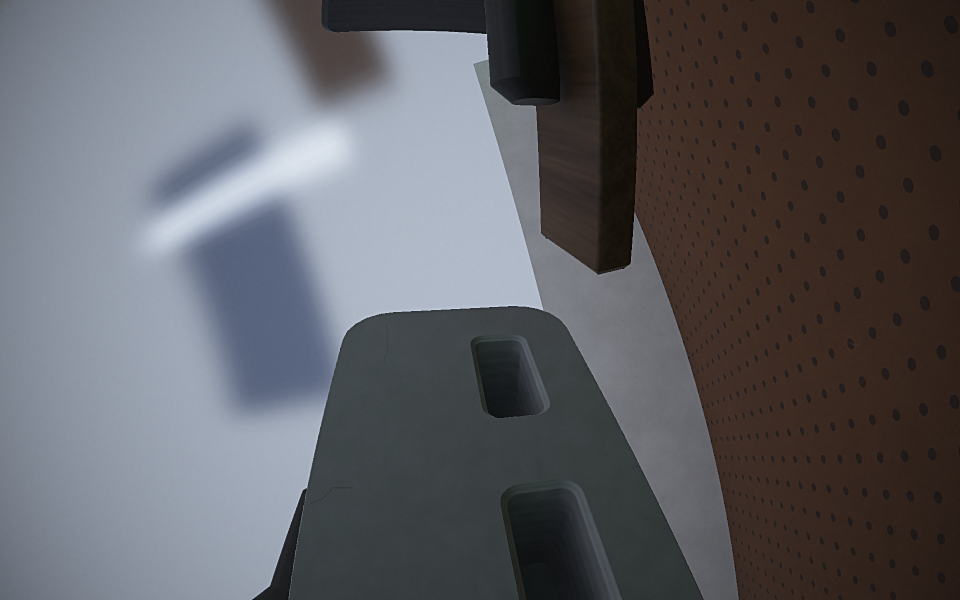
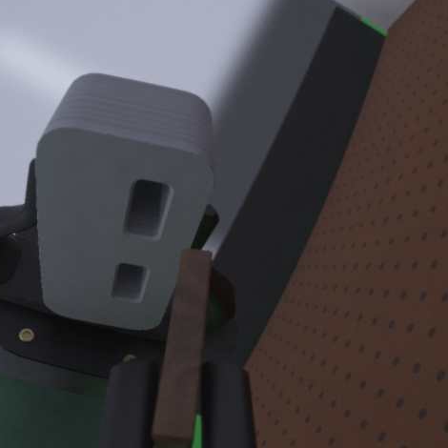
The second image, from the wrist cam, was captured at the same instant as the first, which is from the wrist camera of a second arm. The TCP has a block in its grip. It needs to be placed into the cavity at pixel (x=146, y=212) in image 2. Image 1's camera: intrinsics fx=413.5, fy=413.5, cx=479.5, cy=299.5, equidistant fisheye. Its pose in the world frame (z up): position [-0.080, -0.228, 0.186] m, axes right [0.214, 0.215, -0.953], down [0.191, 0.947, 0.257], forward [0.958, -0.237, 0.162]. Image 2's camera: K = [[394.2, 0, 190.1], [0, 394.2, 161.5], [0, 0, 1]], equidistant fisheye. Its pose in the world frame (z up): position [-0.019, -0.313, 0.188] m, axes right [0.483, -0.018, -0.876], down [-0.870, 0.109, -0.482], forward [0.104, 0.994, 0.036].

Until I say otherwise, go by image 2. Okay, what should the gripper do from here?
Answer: Tilt the block's rear end 5° right, pivoting on its tip. Twist it 12° clockwise, as seen from its rear end. Shift the block 1.01 cm left and 0.15 cm farther from the camera. Then push it straight in.

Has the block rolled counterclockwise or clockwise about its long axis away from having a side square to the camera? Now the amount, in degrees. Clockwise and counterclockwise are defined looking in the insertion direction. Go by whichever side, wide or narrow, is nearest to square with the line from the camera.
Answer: 2° counterclockwise

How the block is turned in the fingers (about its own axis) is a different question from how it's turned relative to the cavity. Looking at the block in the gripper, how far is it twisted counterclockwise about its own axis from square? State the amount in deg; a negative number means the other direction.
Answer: 0

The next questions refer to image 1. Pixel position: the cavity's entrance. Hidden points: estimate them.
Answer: (506, 370)

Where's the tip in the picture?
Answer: (582, 252)

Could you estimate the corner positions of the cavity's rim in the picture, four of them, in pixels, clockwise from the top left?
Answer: (474, 338), (520, 335), (547, 409), (489, 414)

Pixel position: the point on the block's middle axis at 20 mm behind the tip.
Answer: (581, 91)

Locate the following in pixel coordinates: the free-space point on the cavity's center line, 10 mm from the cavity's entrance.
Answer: (510, 305)

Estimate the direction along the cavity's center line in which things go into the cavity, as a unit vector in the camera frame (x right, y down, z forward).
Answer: [-0.01, 0.88, 0.48]

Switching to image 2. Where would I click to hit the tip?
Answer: (195, 272)

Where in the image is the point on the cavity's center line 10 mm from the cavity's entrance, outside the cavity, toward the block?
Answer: (141, 249)

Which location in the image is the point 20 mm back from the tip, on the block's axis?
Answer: (182, 376)

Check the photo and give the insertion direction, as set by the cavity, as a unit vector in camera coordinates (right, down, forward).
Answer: [0.01, -0.61, 0.79]

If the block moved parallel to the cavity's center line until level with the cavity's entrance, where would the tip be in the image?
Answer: (196, 210)

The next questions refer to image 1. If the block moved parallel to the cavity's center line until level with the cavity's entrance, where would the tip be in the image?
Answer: (568, 351)

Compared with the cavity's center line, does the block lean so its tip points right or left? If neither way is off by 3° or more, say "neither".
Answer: right

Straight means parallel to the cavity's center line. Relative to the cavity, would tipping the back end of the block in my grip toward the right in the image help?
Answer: Yes
